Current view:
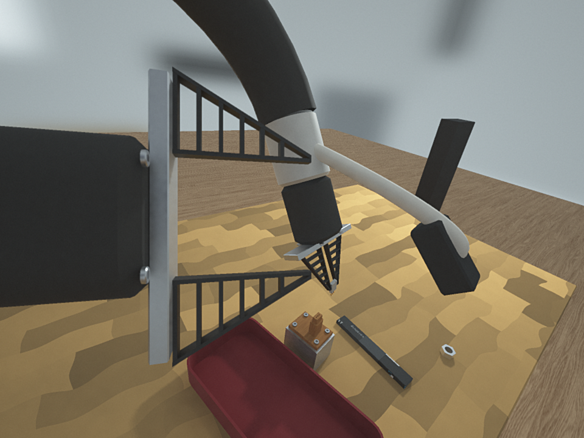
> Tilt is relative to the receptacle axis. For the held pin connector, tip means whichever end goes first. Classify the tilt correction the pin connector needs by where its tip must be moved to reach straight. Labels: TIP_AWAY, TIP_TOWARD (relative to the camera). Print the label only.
TIP_TOWARD
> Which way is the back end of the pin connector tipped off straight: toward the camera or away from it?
The back end is tipped toward the camera.
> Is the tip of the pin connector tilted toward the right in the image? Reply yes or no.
yes
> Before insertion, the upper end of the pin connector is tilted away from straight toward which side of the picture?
Left
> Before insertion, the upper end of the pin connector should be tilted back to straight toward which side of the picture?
Right
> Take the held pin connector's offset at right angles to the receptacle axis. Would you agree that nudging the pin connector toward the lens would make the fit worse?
Yes
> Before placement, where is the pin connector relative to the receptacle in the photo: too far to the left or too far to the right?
It's too far to the right.
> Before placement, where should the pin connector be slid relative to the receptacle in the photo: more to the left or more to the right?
It should be slid more to the left.
